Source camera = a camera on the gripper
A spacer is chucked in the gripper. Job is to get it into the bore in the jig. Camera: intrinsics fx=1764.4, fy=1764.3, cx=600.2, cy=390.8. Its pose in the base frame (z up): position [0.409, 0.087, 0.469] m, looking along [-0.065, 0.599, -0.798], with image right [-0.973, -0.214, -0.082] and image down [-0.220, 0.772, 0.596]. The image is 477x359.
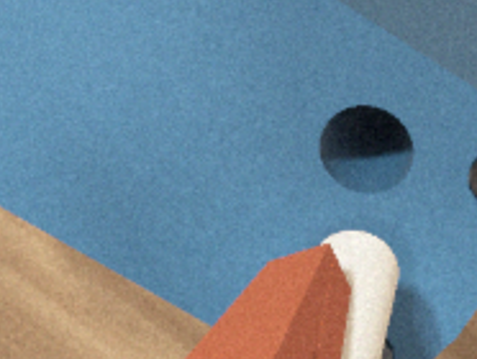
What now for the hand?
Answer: Move the spacer 2 mm to the left and 6 mm nearer to the camera. Then push it straight in.
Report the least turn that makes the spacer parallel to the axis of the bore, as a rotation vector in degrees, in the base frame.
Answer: [1, 0, 0]
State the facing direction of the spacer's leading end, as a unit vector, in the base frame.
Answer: [0.06, 0.12, -0.99]
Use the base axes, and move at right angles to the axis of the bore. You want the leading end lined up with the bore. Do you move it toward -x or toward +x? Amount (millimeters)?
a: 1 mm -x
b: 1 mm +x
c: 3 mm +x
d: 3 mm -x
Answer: b
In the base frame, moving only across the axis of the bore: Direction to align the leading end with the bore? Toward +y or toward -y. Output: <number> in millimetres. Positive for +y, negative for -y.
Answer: -6
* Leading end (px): (355, 270)
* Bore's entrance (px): (366, 150)
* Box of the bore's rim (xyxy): [319, 105, 413, 193]
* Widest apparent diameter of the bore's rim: 96 px
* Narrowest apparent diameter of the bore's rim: 87 px
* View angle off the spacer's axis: 28 deg
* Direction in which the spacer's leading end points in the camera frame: [0.00, -0.51, 0.86]
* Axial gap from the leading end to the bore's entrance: 10 mm
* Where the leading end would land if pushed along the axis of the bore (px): (369, 216)
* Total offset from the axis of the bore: 6 mm
